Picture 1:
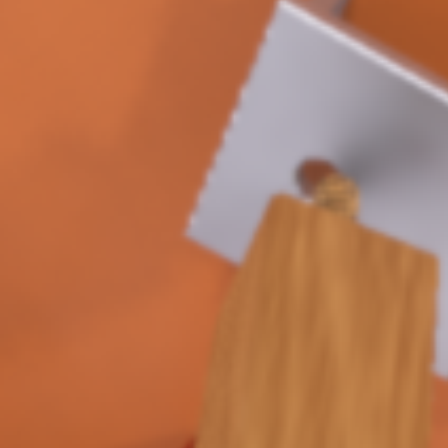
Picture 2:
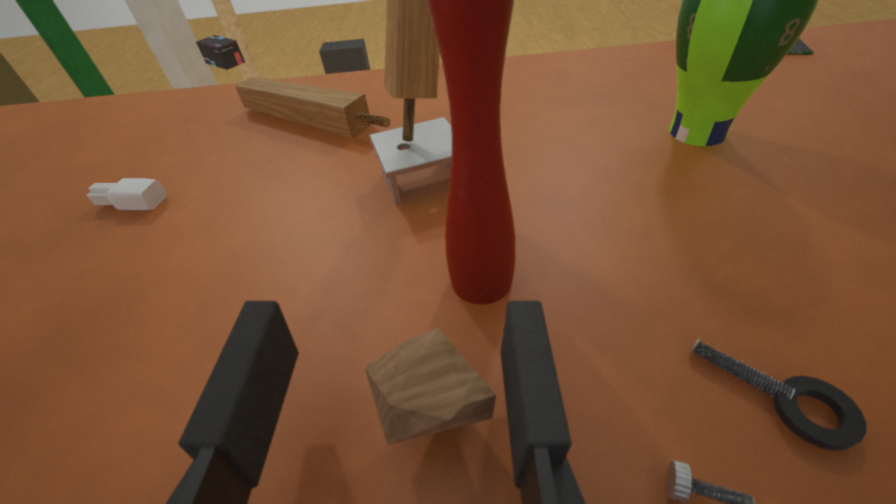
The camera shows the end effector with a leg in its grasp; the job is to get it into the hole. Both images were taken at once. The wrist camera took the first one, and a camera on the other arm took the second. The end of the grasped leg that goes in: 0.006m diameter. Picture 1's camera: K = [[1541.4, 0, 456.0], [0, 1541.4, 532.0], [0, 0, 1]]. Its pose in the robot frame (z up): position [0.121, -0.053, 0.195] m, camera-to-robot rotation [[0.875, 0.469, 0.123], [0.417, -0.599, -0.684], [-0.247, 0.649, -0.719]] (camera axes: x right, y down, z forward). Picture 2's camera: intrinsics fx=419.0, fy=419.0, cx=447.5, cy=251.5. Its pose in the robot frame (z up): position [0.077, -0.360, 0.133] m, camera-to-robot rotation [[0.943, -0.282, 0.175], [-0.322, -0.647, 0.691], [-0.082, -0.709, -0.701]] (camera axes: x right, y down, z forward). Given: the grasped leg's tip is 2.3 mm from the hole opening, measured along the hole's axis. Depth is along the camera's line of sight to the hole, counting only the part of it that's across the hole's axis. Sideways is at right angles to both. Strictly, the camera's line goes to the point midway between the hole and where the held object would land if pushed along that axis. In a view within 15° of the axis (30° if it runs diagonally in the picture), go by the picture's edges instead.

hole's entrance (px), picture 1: (319, 182)
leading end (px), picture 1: (337, 194)
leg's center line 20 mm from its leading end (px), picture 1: (327, 278)
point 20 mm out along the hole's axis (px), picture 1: (268, 262)
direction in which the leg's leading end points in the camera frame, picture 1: [0.00, -0.67, 0.74]
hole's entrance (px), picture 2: (403, 146)
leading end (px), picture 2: (407, 139)
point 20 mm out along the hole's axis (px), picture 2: (397, 109)
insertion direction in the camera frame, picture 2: [0.08, 0.71, 0.70]
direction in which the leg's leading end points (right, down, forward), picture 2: [-0.10, 0.82, 0.57]
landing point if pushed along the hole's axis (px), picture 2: (408, 143)
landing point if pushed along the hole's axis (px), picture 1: (342, 185)
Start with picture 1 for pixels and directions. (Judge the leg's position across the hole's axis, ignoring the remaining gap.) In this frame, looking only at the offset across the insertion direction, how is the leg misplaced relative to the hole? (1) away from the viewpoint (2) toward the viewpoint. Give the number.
2
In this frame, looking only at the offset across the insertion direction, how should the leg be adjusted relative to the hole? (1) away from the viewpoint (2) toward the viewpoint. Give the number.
1
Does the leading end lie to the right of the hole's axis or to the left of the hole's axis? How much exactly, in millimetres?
2.8 mm right
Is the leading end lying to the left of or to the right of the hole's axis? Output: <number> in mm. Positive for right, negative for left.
2.8
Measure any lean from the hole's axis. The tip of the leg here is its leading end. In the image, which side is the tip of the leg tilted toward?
Left
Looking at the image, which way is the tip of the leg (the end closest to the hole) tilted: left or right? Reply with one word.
left
